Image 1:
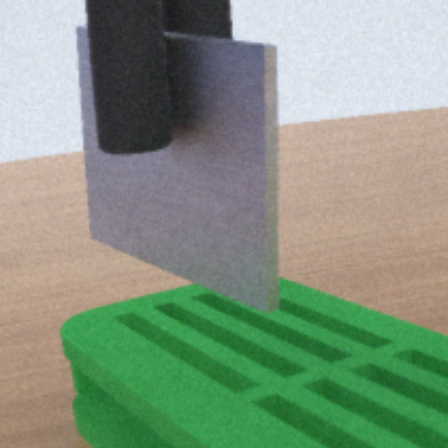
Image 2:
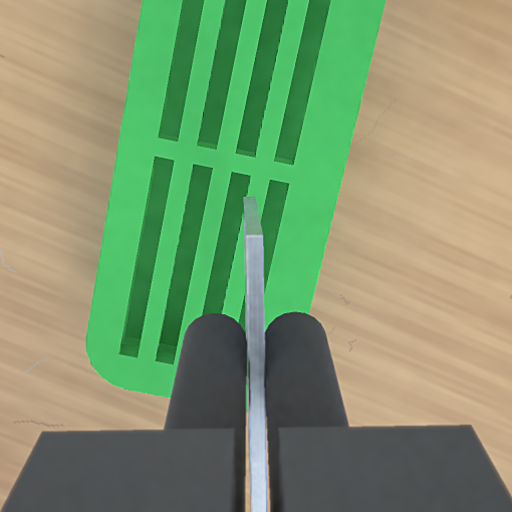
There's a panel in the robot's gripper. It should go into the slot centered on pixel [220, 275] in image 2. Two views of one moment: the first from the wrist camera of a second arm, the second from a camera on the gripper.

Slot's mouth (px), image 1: [220, 334]
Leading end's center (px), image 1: [174, 270]
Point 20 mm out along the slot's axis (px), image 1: [209, 227]
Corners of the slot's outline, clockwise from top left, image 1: [151, 307], [171, 302], [309, 369], [285, 377]
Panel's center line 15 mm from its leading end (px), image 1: [170, 187]
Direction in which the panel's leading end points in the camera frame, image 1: [0.01, 0.93, 0.38]
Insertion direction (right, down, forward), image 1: [0.09, 0.96, 0.26]
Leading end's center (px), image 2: [251, 307]
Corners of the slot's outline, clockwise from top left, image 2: [231, 171], [251, 175], [209, 371], [191, 368]
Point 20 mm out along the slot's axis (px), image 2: [215, 313]
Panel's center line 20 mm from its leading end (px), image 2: [253, 341]
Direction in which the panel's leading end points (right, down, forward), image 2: [-0.02, -0.08, 1.00]
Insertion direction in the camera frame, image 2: [0.01, -0.22, 0.98]
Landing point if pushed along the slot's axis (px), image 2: [251, 281]
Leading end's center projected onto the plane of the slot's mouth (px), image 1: [183, 345]
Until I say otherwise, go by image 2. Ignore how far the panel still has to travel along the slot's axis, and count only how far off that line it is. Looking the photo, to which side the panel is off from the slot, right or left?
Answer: Right
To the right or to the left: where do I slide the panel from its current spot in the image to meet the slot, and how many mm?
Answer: To the left, 7.5 mm
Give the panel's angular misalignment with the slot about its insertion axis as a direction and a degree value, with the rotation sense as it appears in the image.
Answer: anticlockwise 13 deg
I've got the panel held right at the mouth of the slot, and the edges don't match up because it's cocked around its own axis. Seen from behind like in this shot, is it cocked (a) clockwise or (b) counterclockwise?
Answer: b
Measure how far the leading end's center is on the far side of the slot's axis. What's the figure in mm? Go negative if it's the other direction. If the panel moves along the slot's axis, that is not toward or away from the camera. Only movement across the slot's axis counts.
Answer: 1.0
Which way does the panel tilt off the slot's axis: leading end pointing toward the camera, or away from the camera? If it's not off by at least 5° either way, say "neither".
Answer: Away
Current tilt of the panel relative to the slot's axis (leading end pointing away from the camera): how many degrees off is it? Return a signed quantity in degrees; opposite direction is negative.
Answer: 8
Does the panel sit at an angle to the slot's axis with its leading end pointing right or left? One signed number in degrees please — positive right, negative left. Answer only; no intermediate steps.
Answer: -1
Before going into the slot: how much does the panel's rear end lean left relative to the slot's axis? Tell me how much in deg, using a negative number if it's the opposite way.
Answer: -1
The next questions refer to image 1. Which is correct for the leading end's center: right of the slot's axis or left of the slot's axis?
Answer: Left
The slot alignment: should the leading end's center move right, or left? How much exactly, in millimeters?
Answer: 6.8 mm right
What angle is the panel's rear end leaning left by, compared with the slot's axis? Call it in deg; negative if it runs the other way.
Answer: -3
